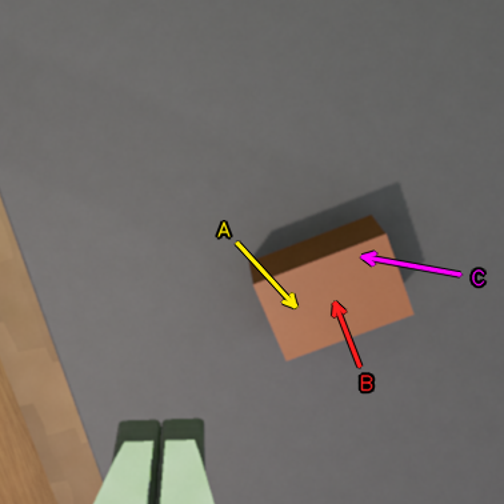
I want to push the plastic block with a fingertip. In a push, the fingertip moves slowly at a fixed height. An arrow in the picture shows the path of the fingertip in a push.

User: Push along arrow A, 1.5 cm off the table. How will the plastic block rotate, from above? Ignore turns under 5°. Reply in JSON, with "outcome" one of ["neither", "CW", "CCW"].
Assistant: {"outcome": "CCW"}
